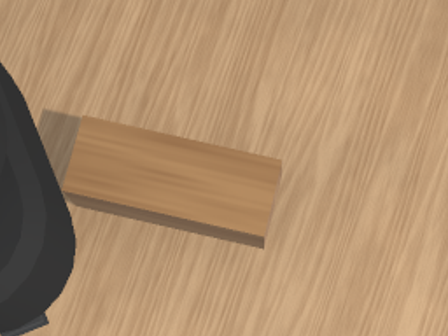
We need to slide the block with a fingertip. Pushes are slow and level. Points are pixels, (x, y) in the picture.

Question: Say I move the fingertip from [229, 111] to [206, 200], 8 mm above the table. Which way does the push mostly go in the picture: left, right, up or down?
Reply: down

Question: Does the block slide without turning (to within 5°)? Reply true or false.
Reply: false
